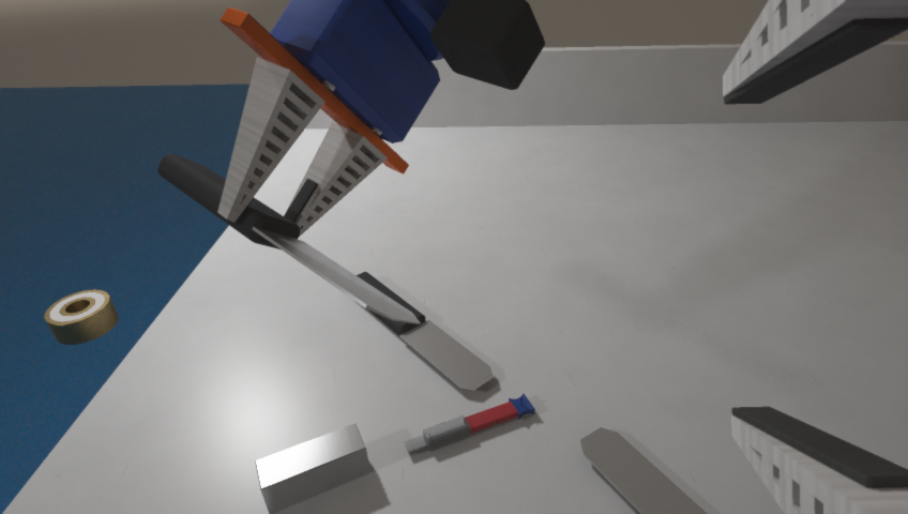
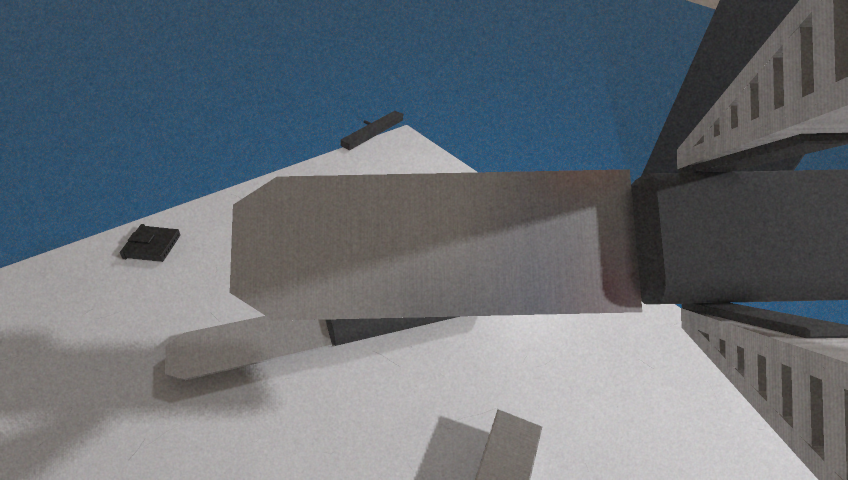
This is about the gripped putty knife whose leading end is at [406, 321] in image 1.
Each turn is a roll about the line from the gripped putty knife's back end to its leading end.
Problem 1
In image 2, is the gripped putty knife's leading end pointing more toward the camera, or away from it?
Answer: Away
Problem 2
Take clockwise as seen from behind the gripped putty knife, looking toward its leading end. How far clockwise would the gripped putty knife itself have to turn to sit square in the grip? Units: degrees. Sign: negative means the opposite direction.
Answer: -8
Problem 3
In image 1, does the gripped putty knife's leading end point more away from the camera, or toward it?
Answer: Toward
